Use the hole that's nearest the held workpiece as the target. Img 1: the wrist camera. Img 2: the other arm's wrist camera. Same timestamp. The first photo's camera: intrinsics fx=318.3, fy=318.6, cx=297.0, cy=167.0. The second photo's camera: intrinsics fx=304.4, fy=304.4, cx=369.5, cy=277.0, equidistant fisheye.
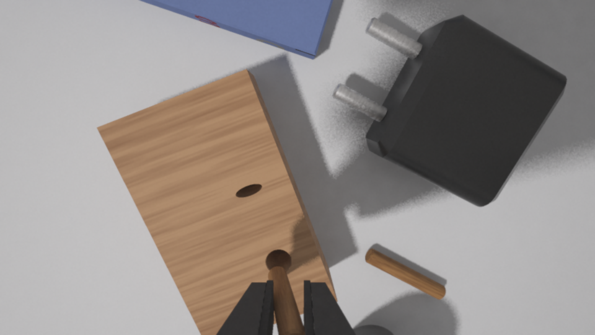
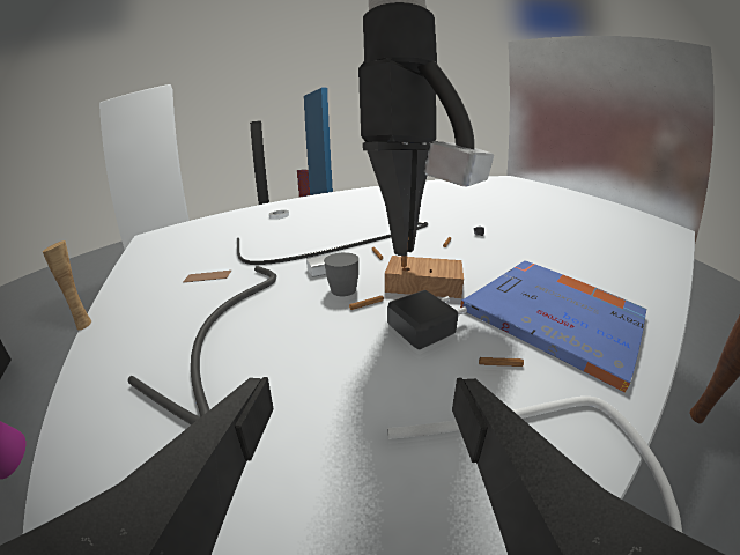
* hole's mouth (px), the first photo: [278, 261]
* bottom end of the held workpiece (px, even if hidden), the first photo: [277, 274]
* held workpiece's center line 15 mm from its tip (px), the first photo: [284, 302]
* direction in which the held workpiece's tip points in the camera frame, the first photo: [-0.17, -0.08, 0.98]
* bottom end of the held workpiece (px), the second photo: [403, 266]
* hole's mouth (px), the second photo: [406, 269]
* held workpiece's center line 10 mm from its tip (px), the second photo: [404, 256]
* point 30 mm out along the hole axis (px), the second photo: [406, 237]
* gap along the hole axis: 2 mm
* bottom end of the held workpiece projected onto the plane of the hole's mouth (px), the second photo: [403, 268]
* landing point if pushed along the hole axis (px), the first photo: [277, 270]
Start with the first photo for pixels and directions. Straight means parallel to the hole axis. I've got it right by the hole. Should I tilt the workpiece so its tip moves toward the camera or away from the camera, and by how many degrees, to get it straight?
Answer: Tip toward the camera, 7°
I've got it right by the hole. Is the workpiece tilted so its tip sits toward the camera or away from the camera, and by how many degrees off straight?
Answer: Tip away from the camera, 7°
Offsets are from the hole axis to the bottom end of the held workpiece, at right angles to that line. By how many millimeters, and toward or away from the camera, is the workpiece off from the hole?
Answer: 3 mm away from the camera.
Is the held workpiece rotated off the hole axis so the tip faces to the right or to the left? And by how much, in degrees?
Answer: 7 deg left
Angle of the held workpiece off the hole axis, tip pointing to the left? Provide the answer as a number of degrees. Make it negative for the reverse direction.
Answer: +7
